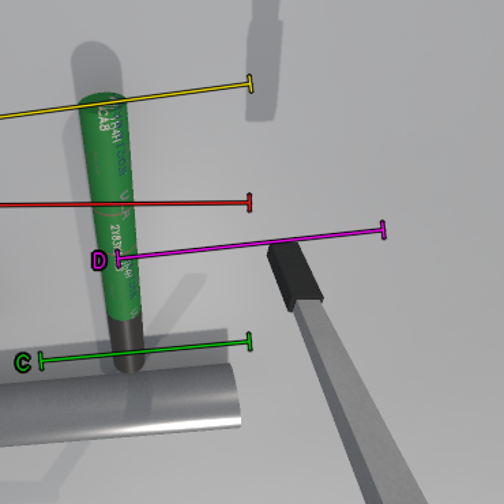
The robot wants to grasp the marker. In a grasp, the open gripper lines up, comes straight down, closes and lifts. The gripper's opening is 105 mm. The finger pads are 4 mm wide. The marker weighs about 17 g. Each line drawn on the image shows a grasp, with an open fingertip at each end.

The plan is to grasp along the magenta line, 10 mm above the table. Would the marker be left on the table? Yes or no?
Yes
